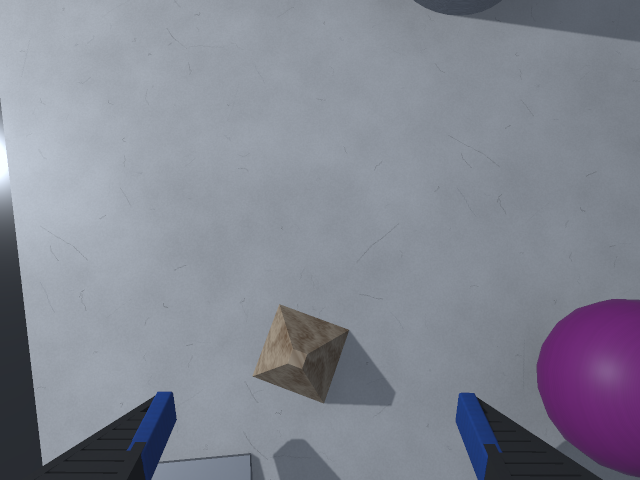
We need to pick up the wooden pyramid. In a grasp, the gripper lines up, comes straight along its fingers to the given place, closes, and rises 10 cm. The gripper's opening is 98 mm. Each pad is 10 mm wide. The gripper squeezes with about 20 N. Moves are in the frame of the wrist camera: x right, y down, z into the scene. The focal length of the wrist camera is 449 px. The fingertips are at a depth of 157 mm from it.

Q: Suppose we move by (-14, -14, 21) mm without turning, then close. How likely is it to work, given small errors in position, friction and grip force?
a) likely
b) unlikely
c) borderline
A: c

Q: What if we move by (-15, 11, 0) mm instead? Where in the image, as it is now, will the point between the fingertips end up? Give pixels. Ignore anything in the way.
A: (273, 436)

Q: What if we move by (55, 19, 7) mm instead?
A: (468, 452)
